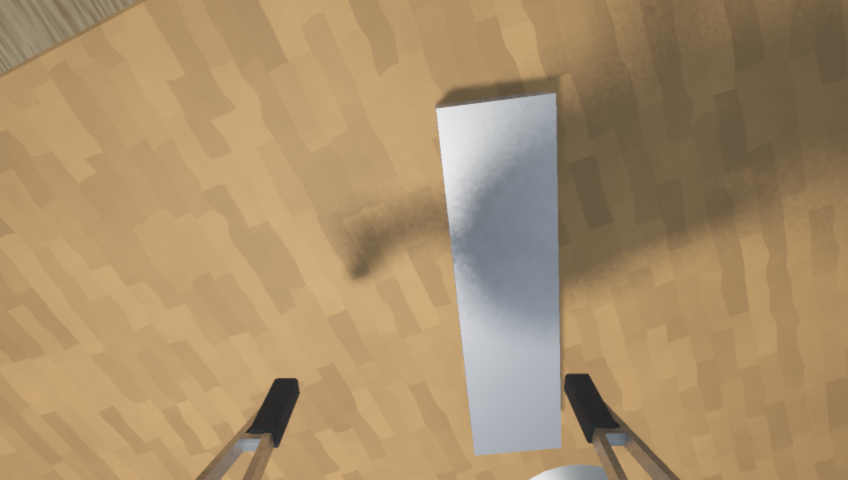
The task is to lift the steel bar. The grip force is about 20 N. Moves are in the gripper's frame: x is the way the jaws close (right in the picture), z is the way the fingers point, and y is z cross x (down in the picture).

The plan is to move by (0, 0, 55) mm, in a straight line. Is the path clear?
No.
